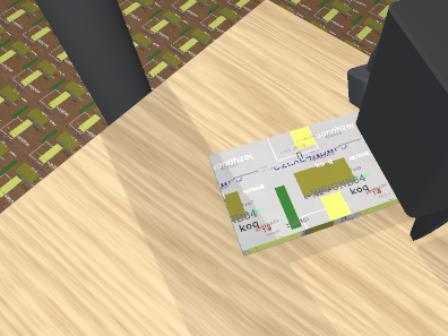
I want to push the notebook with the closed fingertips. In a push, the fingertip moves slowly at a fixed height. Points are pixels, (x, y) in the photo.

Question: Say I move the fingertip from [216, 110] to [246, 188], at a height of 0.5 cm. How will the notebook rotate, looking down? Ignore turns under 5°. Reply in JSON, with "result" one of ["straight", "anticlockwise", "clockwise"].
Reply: {"result": "anticlockwise"}
